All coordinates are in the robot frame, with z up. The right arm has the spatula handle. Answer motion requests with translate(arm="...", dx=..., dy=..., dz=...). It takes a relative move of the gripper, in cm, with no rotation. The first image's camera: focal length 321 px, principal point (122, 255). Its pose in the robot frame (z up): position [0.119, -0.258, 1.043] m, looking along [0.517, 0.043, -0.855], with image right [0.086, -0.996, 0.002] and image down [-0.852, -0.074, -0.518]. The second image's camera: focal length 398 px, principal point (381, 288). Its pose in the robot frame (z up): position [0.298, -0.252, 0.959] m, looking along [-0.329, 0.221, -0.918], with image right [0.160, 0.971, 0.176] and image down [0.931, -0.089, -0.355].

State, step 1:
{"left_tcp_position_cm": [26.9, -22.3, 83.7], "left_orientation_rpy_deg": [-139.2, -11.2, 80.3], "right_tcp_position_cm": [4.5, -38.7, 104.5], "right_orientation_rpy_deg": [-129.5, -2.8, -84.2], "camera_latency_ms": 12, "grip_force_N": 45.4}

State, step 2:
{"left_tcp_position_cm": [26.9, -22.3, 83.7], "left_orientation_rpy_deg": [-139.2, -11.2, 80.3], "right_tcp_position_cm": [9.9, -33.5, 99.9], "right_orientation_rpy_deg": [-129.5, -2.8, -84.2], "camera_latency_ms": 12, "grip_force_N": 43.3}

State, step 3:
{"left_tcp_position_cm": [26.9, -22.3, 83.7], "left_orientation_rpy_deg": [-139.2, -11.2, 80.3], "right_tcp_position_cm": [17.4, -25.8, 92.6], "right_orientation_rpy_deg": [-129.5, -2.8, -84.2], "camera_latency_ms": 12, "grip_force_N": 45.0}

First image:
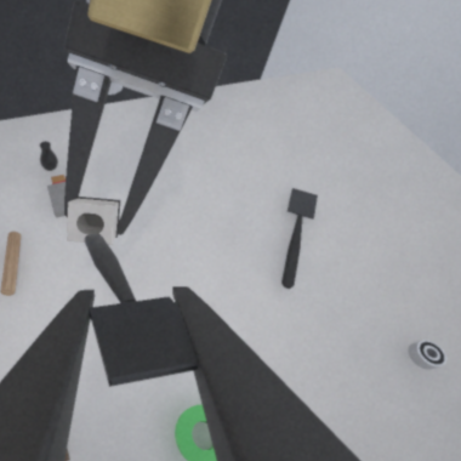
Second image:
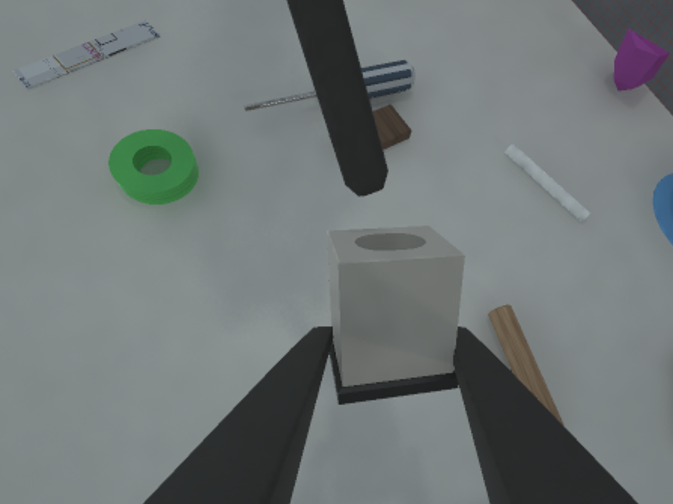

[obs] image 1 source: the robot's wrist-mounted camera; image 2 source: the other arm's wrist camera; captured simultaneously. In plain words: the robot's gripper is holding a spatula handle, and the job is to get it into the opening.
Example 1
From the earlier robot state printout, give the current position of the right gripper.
[17.4, -25.8, 92.6]

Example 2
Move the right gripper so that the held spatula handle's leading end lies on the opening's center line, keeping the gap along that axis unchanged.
translate(arm="right", dx=0.5, dy=0.4, dz=0.5)

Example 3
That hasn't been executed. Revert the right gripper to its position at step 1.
translate(arm="right", dx=-12.9, dy=-12.9, dz=11.9)

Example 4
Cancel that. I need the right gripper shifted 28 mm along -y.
translate(arm="right", dx=0.0, dy=-2.8, dz=0.0)
